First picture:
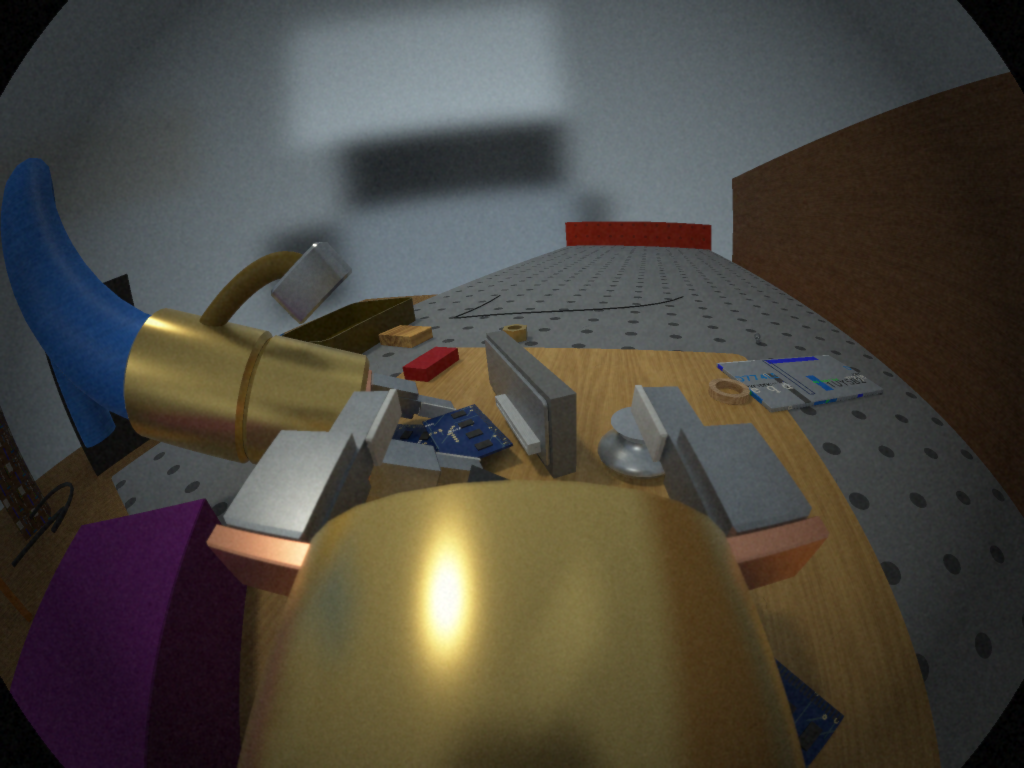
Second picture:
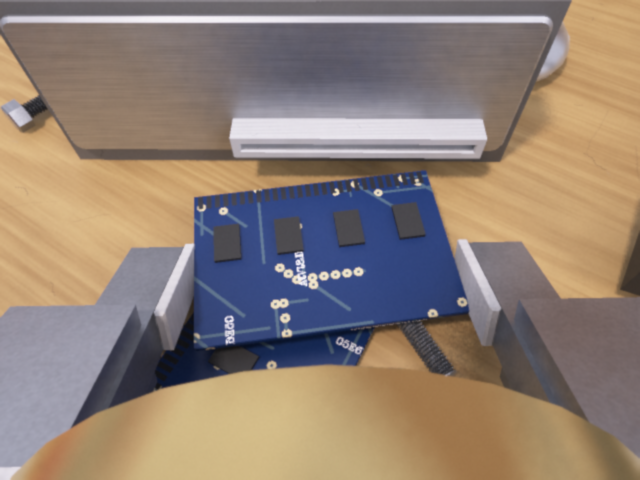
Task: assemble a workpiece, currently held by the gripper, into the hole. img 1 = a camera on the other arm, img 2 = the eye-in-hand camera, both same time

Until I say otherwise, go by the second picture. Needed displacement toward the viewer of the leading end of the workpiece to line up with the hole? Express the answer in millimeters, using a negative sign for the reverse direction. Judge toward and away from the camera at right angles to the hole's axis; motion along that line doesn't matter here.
4.0
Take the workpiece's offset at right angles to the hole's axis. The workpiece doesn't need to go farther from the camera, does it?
No, it doesn't.
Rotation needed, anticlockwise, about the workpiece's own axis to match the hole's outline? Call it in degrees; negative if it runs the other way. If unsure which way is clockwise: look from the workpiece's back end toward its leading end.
0.0
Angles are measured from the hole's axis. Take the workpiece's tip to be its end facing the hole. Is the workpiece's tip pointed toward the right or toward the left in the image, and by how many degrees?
Toward the left, 8.9°
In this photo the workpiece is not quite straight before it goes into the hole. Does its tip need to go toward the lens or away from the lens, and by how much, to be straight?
Away from the lens, 2.2°
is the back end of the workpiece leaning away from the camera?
yes
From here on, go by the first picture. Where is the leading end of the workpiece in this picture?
(492, 422)
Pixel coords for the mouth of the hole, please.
(509, 422)
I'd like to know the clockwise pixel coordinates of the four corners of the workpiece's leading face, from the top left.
(475, 404), (512, 442), (512, 445), (475, 406)
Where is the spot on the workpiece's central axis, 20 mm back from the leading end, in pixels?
(462, 433)
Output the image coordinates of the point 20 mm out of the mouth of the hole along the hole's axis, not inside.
(477, 430)
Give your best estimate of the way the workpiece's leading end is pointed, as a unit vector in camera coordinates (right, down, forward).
[0.88, -0.29, 0.37]
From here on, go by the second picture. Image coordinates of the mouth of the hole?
(357, 148)
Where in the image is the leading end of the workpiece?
(311, 184)
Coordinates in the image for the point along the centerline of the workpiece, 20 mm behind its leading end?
(322, 254)
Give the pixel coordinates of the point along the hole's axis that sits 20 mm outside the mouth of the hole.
(359, 213)
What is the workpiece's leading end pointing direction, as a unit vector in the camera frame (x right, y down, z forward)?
[-0.14, -0.85, 0.51]
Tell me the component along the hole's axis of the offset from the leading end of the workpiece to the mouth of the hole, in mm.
8.4
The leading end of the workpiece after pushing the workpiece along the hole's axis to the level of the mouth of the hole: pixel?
(312, 159)
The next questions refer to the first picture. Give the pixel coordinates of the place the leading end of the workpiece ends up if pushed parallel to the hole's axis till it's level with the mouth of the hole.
(505, 419)
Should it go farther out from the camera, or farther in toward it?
Farther in toward the camera, 11.7 mm.
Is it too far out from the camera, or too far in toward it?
Too far out from the camera, 11.7 mm.
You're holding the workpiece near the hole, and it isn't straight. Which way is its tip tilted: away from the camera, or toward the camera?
away
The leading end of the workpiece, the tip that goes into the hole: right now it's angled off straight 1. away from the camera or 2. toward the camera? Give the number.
1
